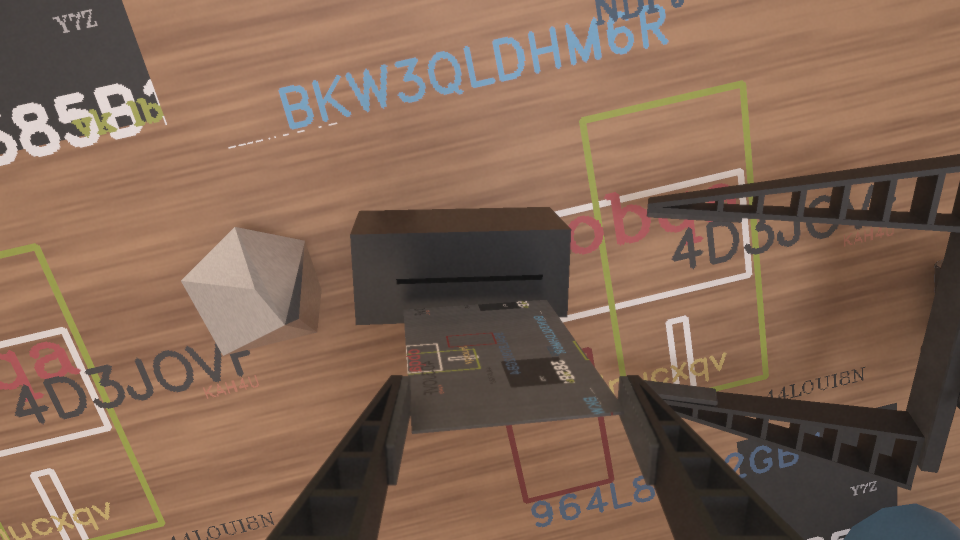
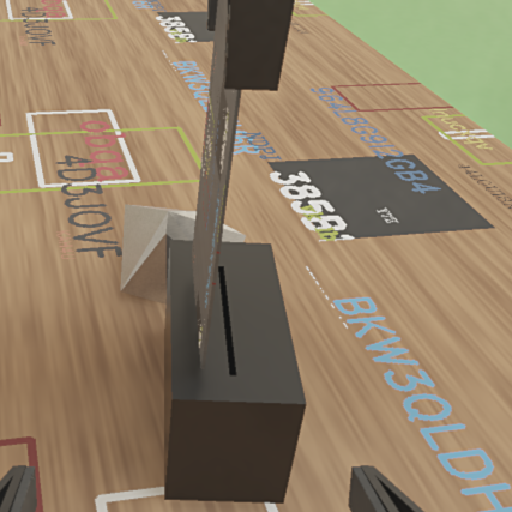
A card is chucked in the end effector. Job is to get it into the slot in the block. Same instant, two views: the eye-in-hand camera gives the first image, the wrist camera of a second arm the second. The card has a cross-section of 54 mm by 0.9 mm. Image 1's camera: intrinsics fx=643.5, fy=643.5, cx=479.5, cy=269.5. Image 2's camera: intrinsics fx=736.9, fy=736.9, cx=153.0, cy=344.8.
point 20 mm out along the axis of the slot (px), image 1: (475, 297)
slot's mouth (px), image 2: (226, 315)
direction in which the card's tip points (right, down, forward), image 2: [-0.05, 0.75, 0.65]
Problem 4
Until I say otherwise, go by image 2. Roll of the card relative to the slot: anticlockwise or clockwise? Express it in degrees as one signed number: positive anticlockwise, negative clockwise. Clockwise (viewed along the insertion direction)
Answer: 1
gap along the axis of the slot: 4 mm
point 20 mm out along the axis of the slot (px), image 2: (233, 258)
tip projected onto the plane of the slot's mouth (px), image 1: (474, 302)
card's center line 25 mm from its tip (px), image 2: (205, 235)
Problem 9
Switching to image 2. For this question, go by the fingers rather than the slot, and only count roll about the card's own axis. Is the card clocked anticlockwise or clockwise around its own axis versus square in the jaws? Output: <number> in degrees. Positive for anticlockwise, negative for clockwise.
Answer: 1
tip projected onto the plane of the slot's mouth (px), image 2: (196, 317)
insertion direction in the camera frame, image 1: [-0.10, -0.30, 0.95]
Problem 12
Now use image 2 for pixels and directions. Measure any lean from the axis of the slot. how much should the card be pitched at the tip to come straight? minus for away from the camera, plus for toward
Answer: +2°
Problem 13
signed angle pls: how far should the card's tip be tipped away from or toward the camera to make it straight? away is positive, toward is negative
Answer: -2°
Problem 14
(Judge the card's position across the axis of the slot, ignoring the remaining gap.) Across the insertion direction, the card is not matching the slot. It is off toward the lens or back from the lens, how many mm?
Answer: Toward the lens, 3 mm.
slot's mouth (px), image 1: (470, 279)
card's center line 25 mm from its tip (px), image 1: (485, 330)
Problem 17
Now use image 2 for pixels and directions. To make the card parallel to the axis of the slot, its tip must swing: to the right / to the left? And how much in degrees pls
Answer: right, 1 deg
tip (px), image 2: (197, 307)
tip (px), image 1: (475, 305)
